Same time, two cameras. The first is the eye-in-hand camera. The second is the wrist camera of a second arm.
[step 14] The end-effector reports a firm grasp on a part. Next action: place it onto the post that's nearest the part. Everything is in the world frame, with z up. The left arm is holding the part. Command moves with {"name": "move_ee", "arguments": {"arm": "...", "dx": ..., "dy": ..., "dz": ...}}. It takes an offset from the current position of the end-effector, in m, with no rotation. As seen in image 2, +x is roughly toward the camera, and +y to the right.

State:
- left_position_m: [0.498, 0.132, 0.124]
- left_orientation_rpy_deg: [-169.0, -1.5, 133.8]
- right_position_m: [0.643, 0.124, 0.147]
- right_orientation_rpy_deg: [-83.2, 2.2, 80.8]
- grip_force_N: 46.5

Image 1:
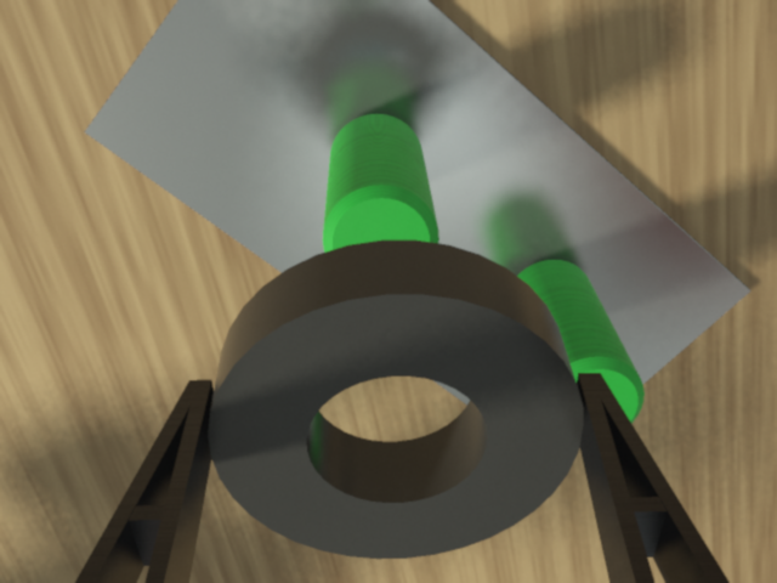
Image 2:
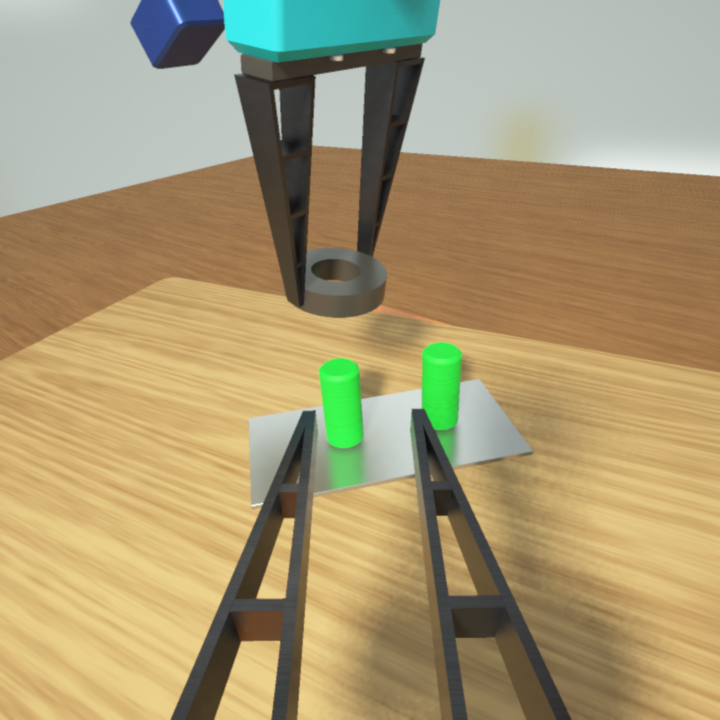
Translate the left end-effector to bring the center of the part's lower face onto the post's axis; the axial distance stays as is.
{"name": "move_ee", "arguments": {"arm": "left", "dx": -0.001, "dy": -0.002, "dz": 0.000}}
